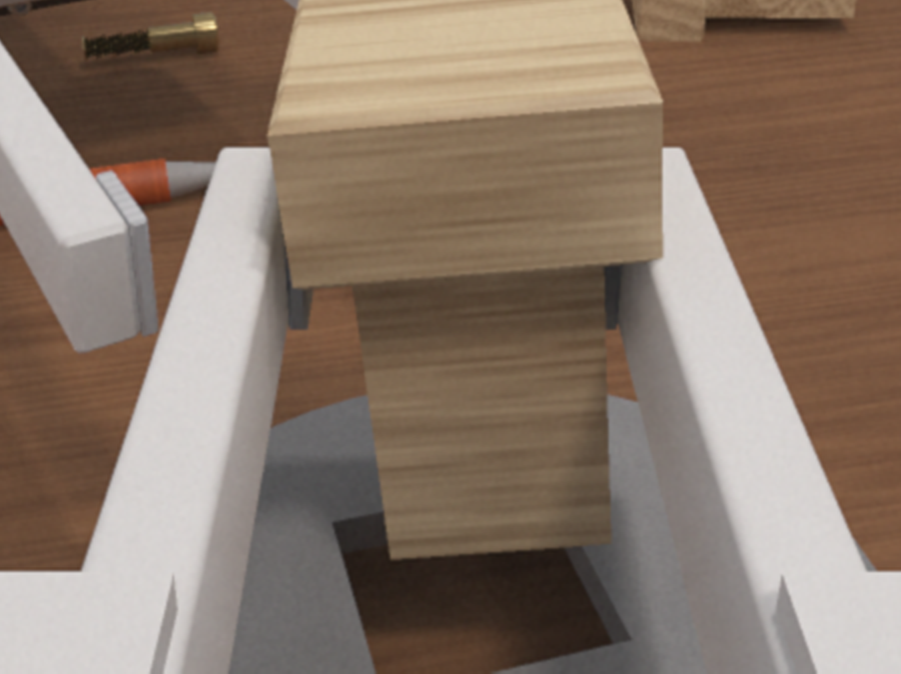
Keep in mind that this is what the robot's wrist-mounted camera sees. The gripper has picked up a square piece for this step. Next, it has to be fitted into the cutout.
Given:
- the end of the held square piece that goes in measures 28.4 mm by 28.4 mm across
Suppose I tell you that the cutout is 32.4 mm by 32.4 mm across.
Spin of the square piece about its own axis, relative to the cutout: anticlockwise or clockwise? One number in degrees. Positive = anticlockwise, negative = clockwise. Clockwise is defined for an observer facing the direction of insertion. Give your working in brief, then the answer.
Across its tip, its midline runs from x=392, y=484 to x=597, y=469
Matched to the cutout, that would run from x=395, y=501 to x=591, y=452
So it's rolled about 15° clockwise
Answer: -15
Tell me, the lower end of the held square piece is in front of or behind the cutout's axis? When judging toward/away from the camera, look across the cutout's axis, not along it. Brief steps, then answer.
Tip at x=495, y=476, cutout at x=472, y=577
Gap along the axis ≈ 9.0 mm
Pushed straight in, it lands at x=495, y=526
Its miss has a component of 50.9 px away from the viewer
Scale that way ≈ 5.16 px/mm
Offset = 50.9 / 5.16 = 9.9 mm
Answer: Behind
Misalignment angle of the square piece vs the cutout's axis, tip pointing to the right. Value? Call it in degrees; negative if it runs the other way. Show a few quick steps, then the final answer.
Tip at x=495, y=476
50 mm back along its center line: x=467, y=156
If it were straight, that would be at x=491, y=151
The difference has a component of 23.6 px to the left
At about 8.37 px/mm, that's 23.6 / 8.37 = 2.8 mm
Its tail end leans asin(2.8 / 50) = 3° that way, so its tip points to the right
Answer: 3
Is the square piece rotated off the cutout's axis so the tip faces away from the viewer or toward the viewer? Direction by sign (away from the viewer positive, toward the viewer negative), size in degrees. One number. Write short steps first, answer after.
If it were straight, the square piece would be seen about 50° from end-on
It's seen about 49° from end-on
Its tail end leans 50 - 49 = 1° toward the viewer, so its tip points away from the viewer
Answer: 1
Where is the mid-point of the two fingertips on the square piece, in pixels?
x=451, y=210
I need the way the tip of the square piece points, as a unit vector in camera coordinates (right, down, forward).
[0.09, 0.87, 0.48]
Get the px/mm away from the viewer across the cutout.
5.4
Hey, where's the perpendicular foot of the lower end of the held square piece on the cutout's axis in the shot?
x=471, y=526
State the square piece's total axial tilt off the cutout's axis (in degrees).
3°
